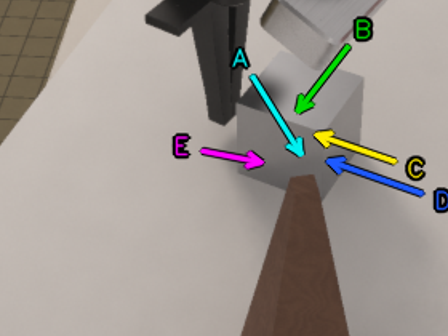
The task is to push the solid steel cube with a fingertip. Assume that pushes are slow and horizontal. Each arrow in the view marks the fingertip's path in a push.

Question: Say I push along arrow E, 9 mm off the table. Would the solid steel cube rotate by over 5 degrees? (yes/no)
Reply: yes
